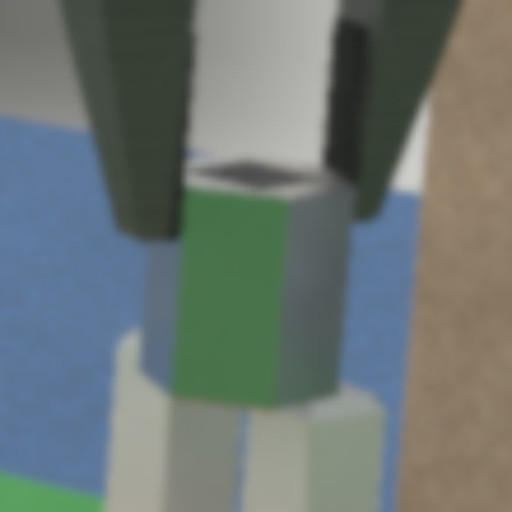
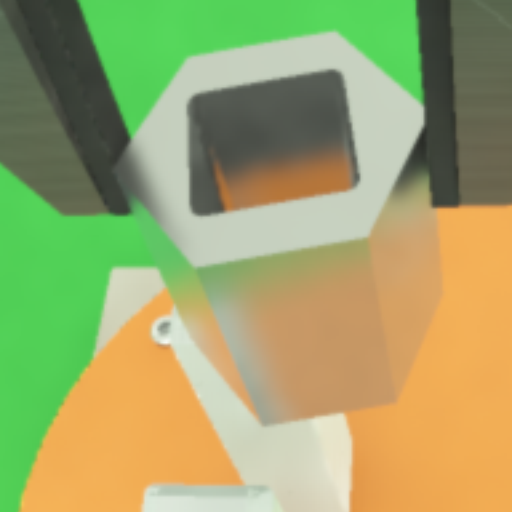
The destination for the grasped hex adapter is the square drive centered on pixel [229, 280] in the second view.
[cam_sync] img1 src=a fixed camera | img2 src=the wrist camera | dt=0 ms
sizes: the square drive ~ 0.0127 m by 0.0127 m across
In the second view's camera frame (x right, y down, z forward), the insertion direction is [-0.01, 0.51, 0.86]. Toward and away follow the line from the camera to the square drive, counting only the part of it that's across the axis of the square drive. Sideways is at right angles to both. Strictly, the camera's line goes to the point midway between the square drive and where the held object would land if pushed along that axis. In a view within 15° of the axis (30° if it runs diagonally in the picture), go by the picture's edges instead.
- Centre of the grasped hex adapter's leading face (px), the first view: [237, 384]
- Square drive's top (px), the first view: [319, 387]
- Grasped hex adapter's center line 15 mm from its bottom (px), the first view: [247, 267]
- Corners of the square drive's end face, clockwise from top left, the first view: [260, 381], [324, 373], [378, 393], [313, 402]
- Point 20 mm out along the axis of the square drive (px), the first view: [332, 231]
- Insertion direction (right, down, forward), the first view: [-0.08, 0.99, 0.10]
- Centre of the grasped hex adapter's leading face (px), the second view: [316, 317]
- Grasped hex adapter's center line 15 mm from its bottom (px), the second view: [292, 227]
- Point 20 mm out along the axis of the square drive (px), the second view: [183, 153]
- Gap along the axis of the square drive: 0.2 mm
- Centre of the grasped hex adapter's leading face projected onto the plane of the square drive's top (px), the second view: [316, 318]
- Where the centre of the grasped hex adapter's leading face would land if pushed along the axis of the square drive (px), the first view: [237, 385]
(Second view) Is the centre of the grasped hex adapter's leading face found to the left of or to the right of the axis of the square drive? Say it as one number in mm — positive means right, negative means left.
7.1
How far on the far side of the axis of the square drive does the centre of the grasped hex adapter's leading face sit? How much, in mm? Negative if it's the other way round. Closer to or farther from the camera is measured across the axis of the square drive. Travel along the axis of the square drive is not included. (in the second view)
-7.7
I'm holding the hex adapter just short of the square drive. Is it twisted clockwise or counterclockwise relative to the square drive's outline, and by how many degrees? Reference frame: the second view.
Counterclockwise, 11 degrees.
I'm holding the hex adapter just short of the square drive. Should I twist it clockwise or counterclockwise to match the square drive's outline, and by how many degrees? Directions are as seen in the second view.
Clockwise, 11 degrees.
